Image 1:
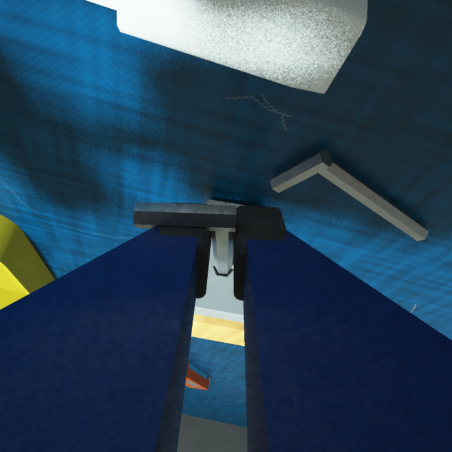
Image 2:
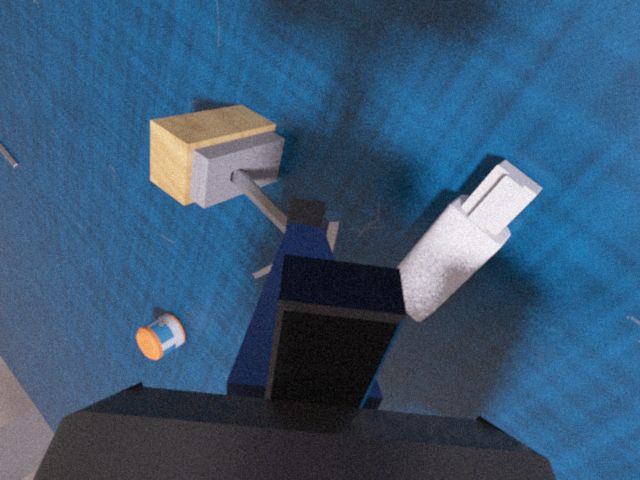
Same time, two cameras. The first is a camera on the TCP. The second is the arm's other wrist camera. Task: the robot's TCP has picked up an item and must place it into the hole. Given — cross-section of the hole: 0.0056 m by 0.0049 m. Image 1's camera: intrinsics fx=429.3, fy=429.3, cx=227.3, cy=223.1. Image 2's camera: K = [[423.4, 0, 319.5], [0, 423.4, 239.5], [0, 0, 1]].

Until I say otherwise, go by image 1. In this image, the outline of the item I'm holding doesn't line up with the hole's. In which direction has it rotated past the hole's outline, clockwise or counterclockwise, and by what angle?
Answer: Counterclockwise, 8°.

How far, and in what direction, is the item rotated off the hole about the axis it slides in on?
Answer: 8 degrees counterclockwise

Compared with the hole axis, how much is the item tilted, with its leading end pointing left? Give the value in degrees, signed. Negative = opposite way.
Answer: -1

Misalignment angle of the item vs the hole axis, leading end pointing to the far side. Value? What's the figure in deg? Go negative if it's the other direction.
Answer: 12

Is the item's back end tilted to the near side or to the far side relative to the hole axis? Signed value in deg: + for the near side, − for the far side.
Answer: 12

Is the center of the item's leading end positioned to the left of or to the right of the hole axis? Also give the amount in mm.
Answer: 0 mm
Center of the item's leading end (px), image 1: (223,266)
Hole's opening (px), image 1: (223,267)
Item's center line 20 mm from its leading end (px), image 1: (223,250)
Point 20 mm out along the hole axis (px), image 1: (224,235)
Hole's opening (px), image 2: (236,175)
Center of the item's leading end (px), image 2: (237,176)
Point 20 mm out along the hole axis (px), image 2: (280,204)
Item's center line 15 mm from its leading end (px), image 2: (262,200)
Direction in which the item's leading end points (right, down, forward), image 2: [-0.62, -0.59, 0.52]
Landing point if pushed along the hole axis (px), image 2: (236,175)
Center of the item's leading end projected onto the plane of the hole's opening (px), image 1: (223,267)
